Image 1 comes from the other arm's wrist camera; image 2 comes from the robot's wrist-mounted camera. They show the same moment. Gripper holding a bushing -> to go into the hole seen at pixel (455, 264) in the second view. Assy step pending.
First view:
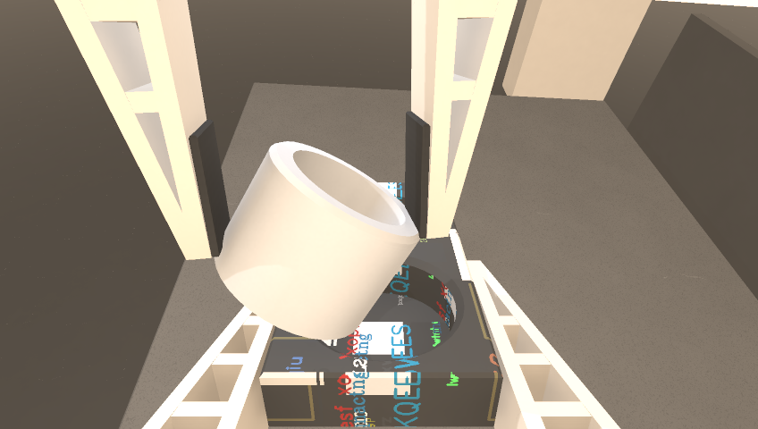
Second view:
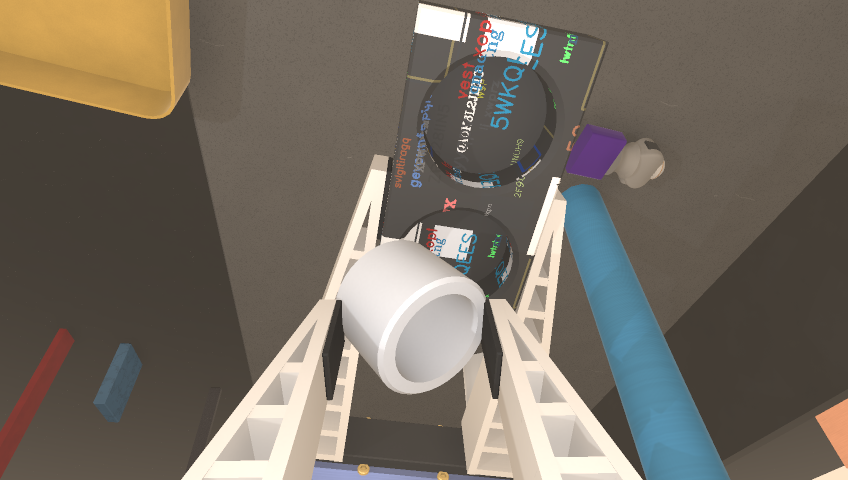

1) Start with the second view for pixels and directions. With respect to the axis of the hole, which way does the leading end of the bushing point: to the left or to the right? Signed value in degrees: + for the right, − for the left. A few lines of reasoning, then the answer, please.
Leading end at (389, 294)
20 mm back along its center line: (426, 328)
If it were straight, that would be at (386, 339)
The difference has a component of 40.4 px to the right
At about 3.7 px/mm, that's 40.4 / 3.7 = 10.9 mm
Its back end leans asin(10.9 / 20) = 33° that way, so its leading end points to the left
Final answer: -33

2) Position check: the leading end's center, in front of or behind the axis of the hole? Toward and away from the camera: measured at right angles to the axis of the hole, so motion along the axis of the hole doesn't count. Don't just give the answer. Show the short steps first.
The second view: leading end at (389, 294), hole at (455, 264)
The first view: leading end at (293, 279), hole at (382, 298)
Let g be the gap along the axis, d the offset away from the second view's camera, and s the offset to the right in the second view
s ≈ -21.0 mm
In the second view it looks 6.3 mm out along the axis: 0.55 g + 0.83 d + 0.1 s = 6.3
In the first view it looks 4.1 mm out along the axis: 0.77 g - 0.62 d + 0.13 s = 4.1
Solving: g = 11.1 mm, d = 2.8 mm
Final answer: Behind

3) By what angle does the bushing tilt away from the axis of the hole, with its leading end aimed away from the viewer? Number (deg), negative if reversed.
2

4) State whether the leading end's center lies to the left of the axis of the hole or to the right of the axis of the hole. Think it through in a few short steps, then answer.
Leading end at (389, 294), hole at (455, 264)
Gap along the axis ≈ 11.1 mm
Pushed straight in, it lands at (391, 273)
Its miss has a component of 65.0 px to the left
Scale that way ≈ 3.09 px/mm
Offset = 65.0 / 3.09 = 21.0 mm
Final answer: Left

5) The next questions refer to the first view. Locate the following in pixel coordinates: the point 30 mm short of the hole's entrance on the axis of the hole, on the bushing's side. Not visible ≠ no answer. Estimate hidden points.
(382, 189)

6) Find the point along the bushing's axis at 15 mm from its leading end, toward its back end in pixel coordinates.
(326, 226)

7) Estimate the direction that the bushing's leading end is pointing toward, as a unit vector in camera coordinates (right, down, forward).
[-0.53, 0.80, 0.27]

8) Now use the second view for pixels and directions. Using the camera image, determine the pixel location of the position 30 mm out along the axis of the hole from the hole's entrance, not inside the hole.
(464, 325)

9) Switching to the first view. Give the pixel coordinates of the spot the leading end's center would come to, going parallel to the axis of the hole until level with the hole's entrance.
(297, 317)

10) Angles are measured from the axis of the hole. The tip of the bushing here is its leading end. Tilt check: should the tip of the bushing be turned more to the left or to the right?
right

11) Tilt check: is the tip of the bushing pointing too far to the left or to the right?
left
